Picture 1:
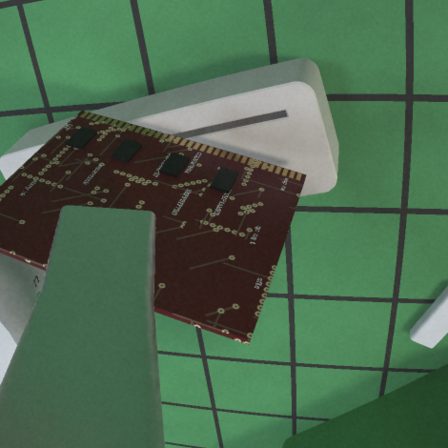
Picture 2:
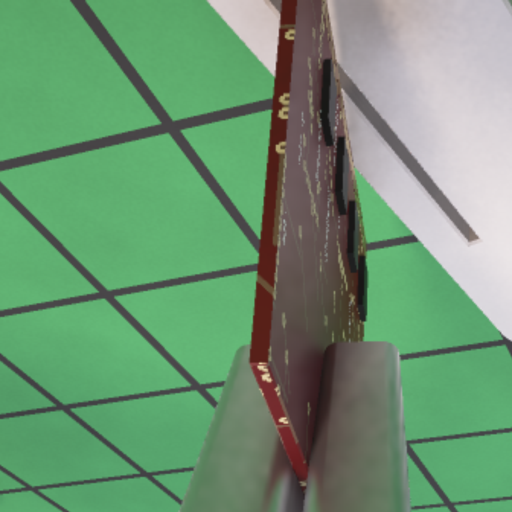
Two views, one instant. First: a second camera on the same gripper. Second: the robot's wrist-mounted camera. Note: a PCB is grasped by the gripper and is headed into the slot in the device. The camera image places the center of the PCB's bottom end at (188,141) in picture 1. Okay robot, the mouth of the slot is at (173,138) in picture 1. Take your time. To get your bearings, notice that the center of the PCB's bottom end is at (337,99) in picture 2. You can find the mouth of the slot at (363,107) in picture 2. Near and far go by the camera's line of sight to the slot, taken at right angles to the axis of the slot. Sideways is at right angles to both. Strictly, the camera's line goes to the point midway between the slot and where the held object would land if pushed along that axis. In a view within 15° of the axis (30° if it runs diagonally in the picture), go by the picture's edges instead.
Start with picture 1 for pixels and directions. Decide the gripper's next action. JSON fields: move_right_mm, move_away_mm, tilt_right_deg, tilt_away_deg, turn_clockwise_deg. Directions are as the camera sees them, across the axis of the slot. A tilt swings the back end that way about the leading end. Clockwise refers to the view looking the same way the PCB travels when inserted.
{"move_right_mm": -4.5, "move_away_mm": 4.6, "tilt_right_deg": 3, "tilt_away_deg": -4, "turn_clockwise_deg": -28}
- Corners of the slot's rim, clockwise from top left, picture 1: (78,157), (282,111), (284,118), (81,163)
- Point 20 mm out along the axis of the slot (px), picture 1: (152,171)
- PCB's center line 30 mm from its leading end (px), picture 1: (148,199)
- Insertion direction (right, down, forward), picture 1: [0.28, -0.56, 0.78]
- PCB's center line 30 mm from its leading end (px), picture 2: (328,275)
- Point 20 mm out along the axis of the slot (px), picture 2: (351,208)
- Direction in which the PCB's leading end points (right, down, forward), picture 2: [-0.01, -0.88, 0.47]
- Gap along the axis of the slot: 4.6 mm
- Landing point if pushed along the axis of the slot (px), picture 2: (340,76)
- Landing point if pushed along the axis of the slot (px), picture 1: (193,134)

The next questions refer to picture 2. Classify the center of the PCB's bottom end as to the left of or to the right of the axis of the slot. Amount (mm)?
Left, 3.9 mm

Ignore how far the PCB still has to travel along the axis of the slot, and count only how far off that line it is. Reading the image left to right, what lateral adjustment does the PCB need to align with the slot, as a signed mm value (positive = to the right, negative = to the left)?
+3.9 mm
